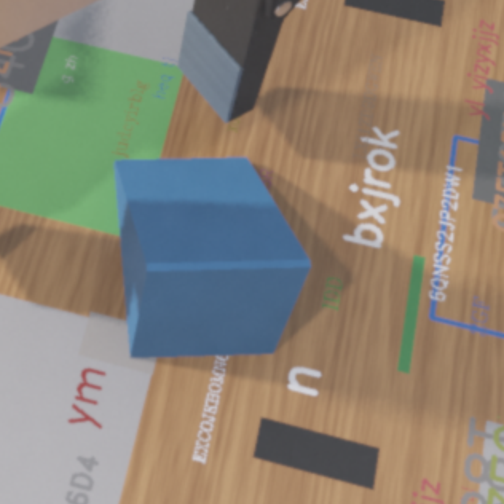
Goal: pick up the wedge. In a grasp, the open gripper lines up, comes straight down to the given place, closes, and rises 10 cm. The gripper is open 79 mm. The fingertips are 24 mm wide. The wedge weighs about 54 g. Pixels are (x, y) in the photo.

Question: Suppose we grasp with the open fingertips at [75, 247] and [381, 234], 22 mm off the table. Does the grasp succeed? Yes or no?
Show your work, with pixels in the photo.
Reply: Way in: clear.
The fingers overlap it by 20 mm from their tips.
Width at the pads: 37 mm
Once gripped, the pads press on it head-on.
Weight: about 54 g
Center of mass: [201, 254], 0 mm horizontally from the middle of where it's gripped
The pads can hold that.
Answer: Yes
